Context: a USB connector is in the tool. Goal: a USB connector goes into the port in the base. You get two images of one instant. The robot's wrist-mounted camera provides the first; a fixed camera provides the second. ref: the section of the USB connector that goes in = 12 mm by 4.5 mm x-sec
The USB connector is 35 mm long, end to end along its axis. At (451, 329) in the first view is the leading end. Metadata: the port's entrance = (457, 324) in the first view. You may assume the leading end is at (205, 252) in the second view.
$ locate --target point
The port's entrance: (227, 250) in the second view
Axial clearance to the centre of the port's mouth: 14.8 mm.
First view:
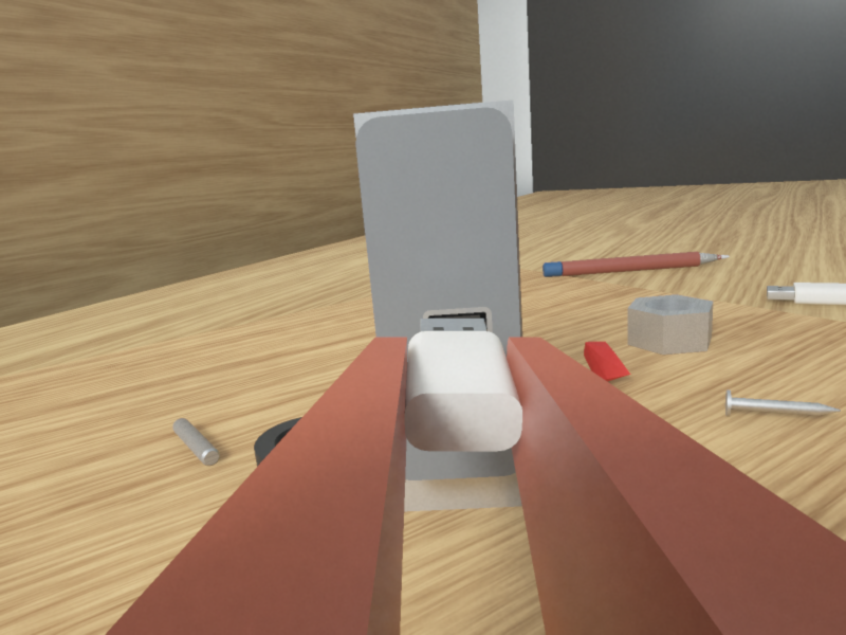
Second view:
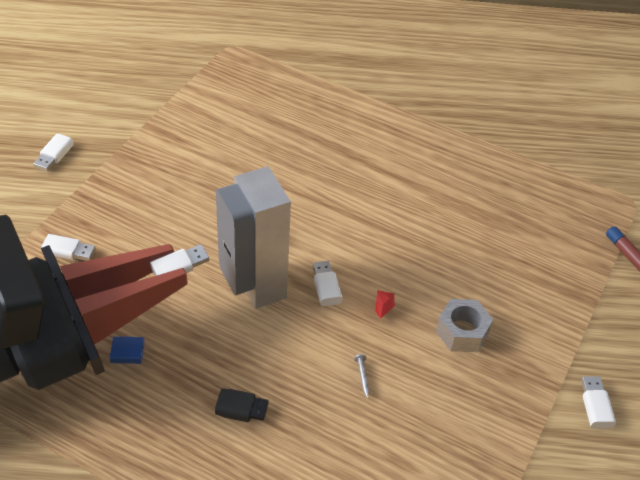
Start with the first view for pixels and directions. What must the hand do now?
Tilt the USB connector's tail end 2.6° left and 4.4° toward the camera, pivoting on its leading end. Roll it 4.7° counterclockwise, as seen from its tail end. Shift the USB connector 1 mm right and 3 mm away from the camera. Then guide it straight in.
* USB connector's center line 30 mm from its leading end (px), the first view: (461, 404)
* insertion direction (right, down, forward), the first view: [0.05, -0.26, 0.96]
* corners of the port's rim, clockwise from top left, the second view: (223, 241), (231, 254), (231, 259), (224, 246)
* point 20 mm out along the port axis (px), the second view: (198, 259)
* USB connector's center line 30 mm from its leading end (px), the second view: (162, 270)
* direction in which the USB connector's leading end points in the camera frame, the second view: [0.88, -0.38, 0.29]
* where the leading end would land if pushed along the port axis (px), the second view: (226, 245)
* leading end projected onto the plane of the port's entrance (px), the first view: (451, 309)
